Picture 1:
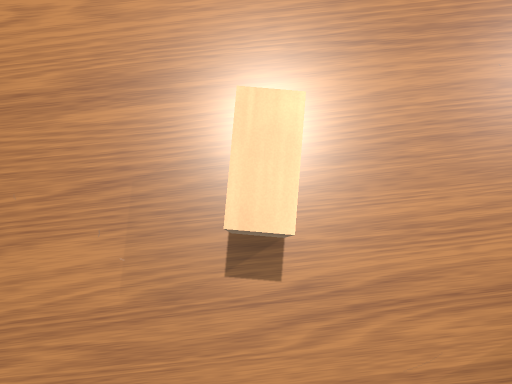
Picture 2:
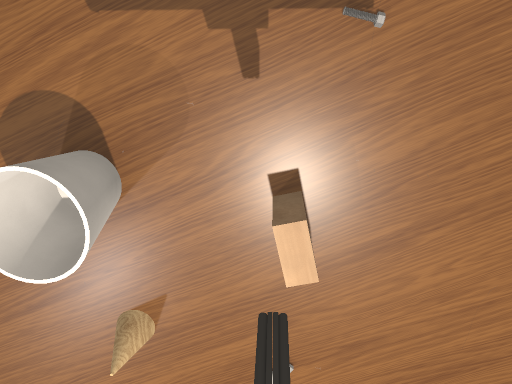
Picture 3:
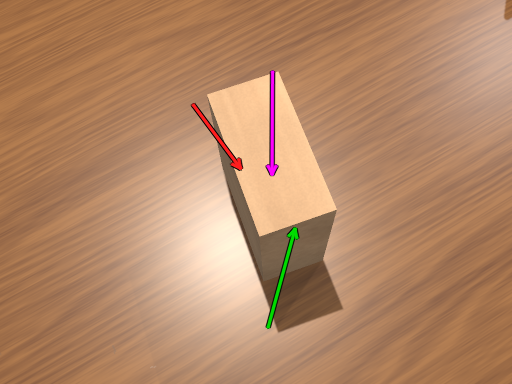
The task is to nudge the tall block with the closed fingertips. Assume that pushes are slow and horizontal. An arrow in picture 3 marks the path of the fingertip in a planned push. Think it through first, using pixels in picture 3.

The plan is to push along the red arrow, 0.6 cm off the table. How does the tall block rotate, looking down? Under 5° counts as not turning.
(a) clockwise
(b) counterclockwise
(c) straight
Center of mass: (270, 185)
Path: (193, 104) to (240, 168)
The line of the push goes through the center of mass.
That leaves almost no lever to turn it.
Answer: c
